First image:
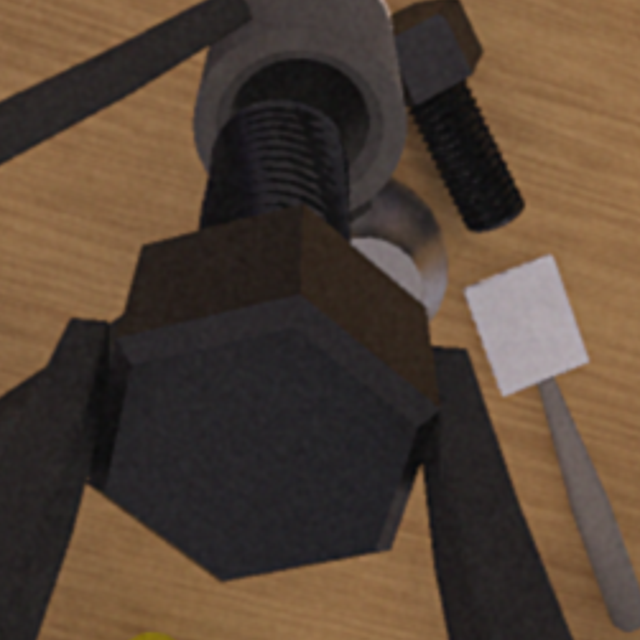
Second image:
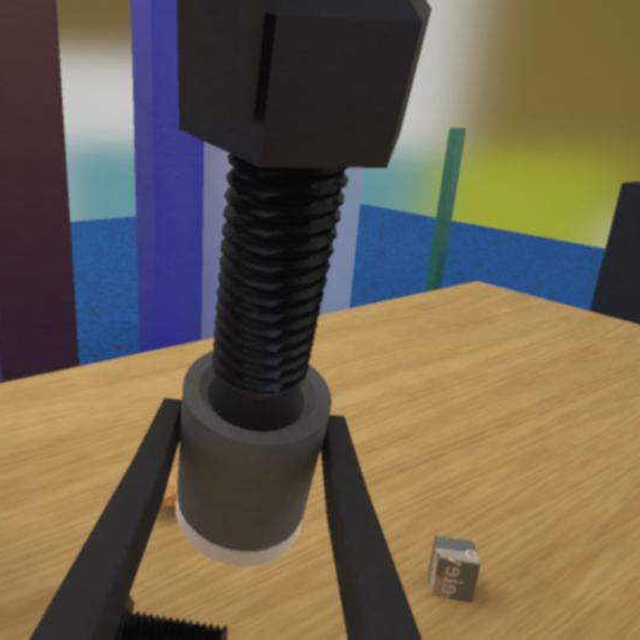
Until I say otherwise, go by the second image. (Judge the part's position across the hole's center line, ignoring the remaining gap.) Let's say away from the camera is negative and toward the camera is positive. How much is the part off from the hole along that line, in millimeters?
+2.8 mm
